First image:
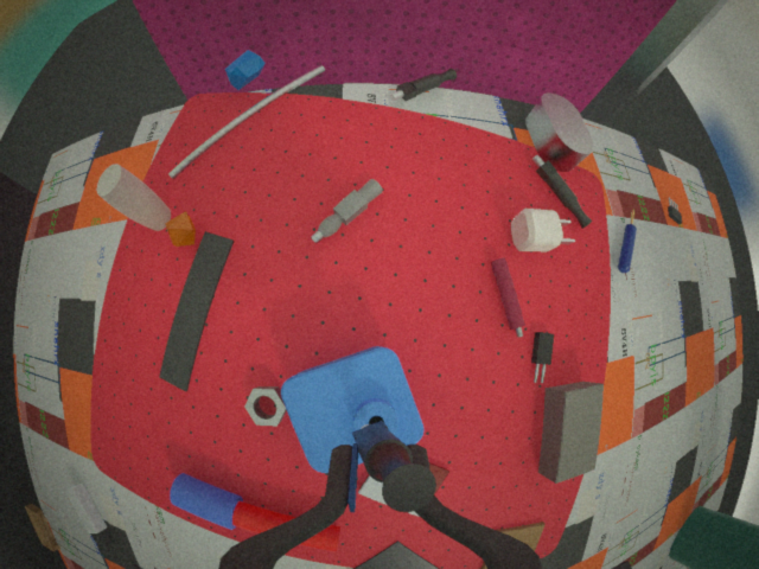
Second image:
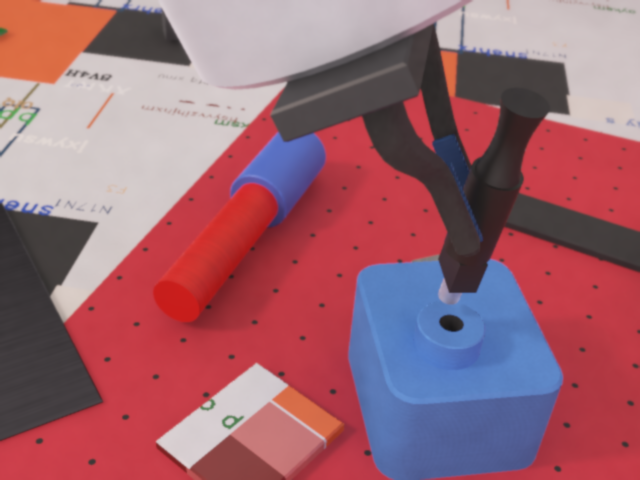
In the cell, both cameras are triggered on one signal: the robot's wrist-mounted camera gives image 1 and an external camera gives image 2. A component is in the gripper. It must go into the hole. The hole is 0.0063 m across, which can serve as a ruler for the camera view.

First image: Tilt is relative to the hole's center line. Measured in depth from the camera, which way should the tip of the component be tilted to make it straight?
Toward the camera
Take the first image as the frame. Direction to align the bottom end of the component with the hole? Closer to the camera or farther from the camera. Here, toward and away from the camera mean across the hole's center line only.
Closer
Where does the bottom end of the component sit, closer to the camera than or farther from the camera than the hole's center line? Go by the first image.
Farther
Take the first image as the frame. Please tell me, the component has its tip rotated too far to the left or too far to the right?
Too far to the left.
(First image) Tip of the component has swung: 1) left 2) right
1
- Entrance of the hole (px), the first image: (376, 422)
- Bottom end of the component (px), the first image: (367, 431)
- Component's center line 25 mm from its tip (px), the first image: (378, 446)
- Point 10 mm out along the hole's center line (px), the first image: (378, 430)
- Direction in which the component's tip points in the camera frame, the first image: [-0.16, 0.31, 0.94]
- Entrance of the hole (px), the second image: (451, 323)
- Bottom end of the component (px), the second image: (448, 296)
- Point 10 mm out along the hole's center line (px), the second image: (457, 294)
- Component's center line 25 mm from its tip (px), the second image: (476, 227)
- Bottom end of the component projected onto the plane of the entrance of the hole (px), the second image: (445, 311)
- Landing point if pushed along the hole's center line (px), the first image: (366, 427)
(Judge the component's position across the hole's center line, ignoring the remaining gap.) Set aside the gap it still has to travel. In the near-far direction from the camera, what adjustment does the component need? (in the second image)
Move it nearer the camera.
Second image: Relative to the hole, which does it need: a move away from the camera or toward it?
toward
